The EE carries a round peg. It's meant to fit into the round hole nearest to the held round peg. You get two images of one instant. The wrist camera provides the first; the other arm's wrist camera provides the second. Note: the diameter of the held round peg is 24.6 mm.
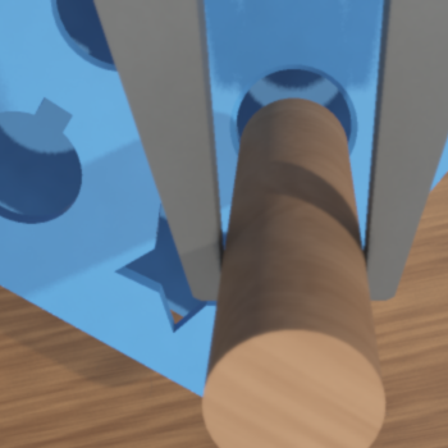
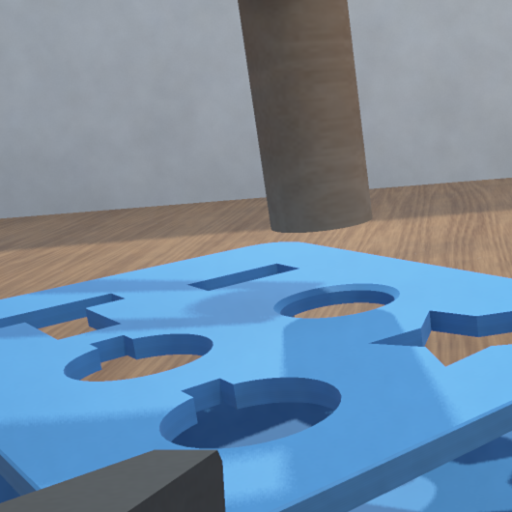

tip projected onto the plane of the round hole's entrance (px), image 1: (293, 123)
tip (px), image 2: (322, 222)
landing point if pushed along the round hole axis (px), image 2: (331, 299)
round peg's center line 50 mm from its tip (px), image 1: (293, 249)
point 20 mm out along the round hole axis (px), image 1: (293, 158)
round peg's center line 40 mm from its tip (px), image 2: (300, 54)
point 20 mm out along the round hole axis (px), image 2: (327, 221)
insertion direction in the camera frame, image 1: [0.00, -0.54, 0.84]
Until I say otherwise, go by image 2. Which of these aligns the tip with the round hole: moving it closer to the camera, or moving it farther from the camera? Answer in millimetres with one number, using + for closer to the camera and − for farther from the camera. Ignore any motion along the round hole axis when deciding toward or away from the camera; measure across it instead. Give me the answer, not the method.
0.5
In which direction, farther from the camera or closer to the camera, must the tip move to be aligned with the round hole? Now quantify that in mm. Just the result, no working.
closer, 0.5 mm
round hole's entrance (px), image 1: (293, 129)
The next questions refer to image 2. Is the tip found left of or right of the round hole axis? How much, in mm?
left, 1.4 mm
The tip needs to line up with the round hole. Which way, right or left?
right
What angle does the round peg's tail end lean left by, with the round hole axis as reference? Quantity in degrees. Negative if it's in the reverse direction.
0.4
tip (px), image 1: (293, 151)
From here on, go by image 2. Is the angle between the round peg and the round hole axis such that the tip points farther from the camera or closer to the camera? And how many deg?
closer, 0.2 deg
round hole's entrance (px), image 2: (337, 299)
